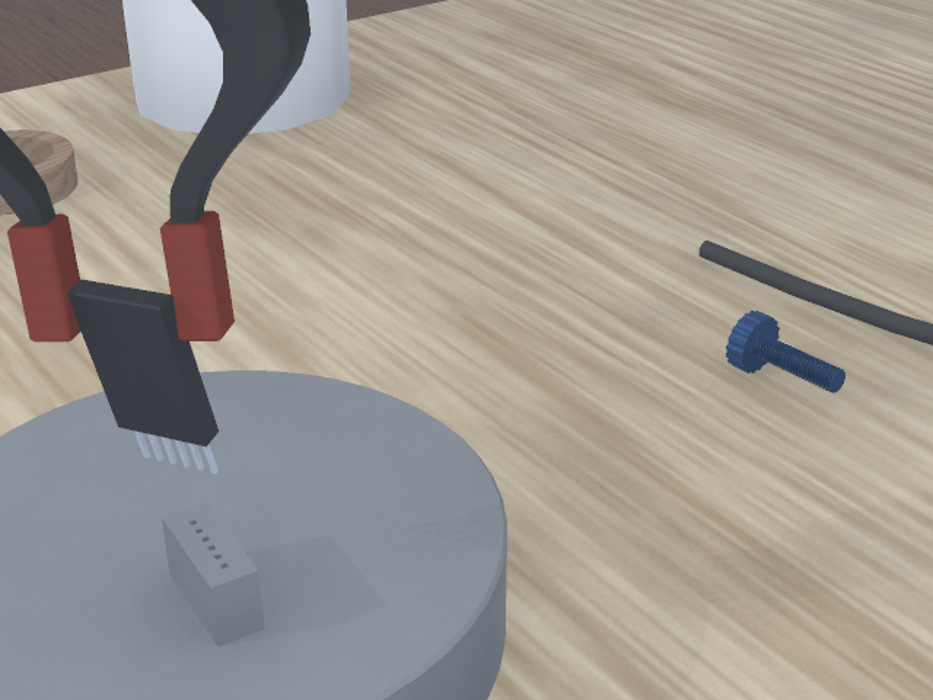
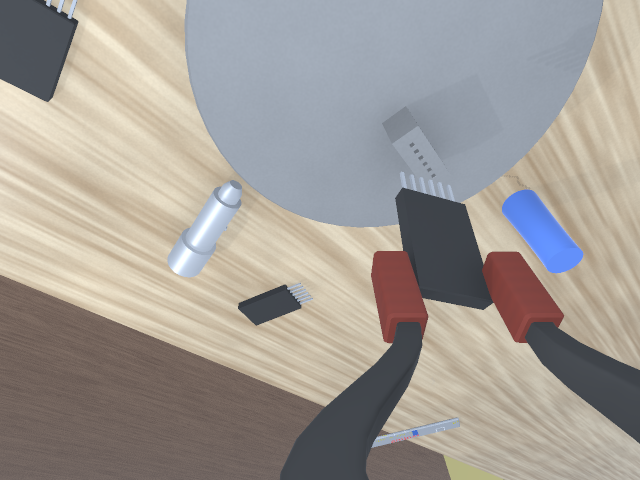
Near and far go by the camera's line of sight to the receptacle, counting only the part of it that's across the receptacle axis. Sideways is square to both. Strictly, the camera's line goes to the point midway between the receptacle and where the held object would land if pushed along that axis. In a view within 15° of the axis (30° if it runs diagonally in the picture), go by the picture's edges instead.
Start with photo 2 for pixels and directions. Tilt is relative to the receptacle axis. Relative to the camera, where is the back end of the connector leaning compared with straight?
Away from the camera

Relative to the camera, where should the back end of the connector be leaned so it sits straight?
Toward the camera

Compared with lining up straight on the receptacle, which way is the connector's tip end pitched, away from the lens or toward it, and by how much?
Toward the lens, 4°

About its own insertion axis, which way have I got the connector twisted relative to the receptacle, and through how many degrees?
Counterclockwise, through 34 degrees.

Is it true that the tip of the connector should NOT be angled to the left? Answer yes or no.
no

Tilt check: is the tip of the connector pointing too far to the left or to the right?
right

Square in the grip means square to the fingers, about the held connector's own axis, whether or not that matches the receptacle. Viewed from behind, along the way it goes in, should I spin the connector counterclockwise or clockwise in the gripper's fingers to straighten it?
counterclockwise

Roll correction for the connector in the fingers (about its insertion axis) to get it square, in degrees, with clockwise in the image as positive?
-17°

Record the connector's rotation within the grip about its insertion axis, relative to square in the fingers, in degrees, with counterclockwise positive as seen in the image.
-17°

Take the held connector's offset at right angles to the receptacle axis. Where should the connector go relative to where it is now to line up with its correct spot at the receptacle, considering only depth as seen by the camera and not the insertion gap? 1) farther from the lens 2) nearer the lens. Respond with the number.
1

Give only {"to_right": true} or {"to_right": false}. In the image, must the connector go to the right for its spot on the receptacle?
{"to_right": true}
